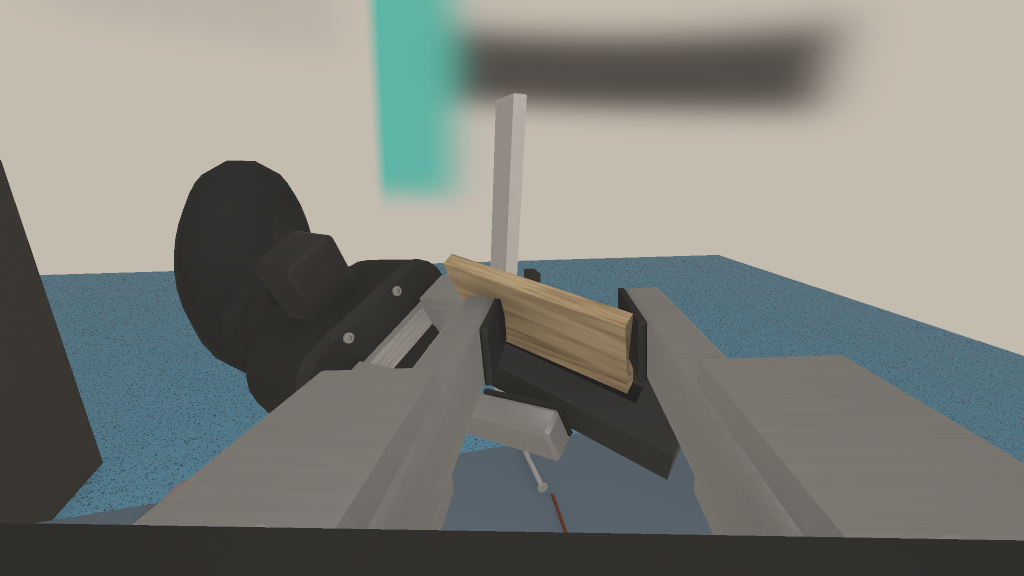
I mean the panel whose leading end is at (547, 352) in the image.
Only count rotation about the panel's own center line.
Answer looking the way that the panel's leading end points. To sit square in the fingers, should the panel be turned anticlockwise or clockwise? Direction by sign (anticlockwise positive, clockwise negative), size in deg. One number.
30
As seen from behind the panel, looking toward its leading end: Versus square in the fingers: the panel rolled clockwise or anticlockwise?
clockwise
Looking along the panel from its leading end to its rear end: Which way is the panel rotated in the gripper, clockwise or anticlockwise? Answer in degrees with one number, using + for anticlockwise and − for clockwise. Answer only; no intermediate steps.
30
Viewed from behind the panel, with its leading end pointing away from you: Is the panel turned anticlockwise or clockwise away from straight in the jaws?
clockwise
